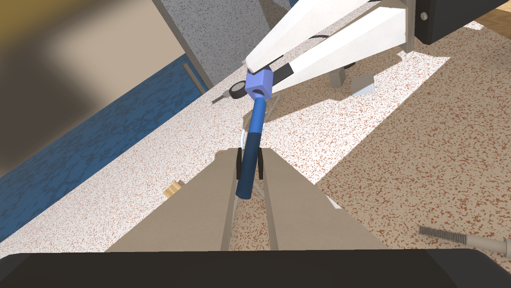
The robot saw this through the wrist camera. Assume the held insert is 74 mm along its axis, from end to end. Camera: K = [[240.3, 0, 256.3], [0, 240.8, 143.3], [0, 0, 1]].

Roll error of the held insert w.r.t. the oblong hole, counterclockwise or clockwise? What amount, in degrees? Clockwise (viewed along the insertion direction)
Can't tell exactly from this view: probably between 4 degrees clockwise and 24 degrees counterclockwise. A closer look or another angle would help.
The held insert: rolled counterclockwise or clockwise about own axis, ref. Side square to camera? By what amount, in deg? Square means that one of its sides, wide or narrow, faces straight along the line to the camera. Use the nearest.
Hard to tell from this view: probably between 22 degrees counterclockwise and 49 degrees counterclockwise. A closer look or another angle would help.
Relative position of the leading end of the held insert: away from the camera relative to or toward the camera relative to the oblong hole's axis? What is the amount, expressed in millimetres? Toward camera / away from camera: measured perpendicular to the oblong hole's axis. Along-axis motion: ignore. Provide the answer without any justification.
5 mm away
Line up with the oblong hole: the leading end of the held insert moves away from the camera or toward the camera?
toward
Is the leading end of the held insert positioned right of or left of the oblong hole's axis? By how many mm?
3 mm right
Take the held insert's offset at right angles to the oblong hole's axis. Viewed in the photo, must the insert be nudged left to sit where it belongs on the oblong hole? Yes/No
Yes
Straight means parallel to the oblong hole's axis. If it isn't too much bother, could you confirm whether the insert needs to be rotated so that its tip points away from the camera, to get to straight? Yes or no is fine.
No
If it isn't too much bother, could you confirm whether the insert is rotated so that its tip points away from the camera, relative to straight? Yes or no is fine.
Yes
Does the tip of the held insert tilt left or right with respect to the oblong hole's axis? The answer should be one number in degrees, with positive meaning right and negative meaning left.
4
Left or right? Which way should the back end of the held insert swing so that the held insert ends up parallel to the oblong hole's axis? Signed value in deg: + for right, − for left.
4
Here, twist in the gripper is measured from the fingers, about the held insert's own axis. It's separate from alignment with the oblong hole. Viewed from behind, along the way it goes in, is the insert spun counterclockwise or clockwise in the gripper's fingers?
counterclockwise
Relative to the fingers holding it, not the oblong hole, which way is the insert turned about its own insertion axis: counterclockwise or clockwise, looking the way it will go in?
Counterclockwise
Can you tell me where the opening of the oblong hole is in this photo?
x=258, y=93
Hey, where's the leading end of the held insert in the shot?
x=260, y=102
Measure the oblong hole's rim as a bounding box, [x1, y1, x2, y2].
[252, 89, 264, 98]
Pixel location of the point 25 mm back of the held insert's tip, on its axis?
x=255, y=128
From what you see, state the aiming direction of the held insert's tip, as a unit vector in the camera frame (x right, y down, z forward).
[0.15, -0.83, 0.54]
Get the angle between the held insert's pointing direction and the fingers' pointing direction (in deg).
41
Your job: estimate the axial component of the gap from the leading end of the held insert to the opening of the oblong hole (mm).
4
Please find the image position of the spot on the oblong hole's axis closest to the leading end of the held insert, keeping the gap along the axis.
x=257, y=98
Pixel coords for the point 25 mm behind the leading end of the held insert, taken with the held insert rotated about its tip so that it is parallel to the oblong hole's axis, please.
x=257, y=131
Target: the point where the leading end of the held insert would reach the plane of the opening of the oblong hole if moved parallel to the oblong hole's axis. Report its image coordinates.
x=261, y=97
